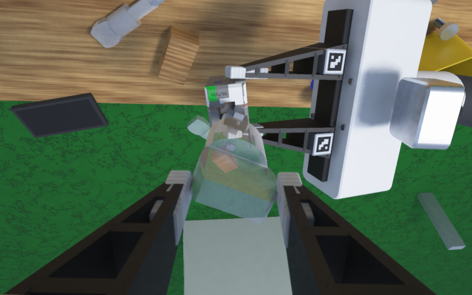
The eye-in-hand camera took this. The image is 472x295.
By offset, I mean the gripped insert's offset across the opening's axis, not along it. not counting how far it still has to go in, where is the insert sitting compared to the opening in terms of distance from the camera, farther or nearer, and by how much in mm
nearer, 1.5 mm
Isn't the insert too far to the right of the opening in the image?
Yes
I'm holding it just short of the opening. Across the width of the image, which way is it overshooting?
To the right.
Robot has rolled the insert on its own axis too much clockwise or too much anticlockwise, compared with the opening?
clockwise
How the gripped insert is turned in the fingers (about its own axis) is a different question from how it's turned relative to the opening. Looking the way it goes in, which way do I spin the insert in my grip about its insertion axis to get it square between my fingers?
Counterclockwise
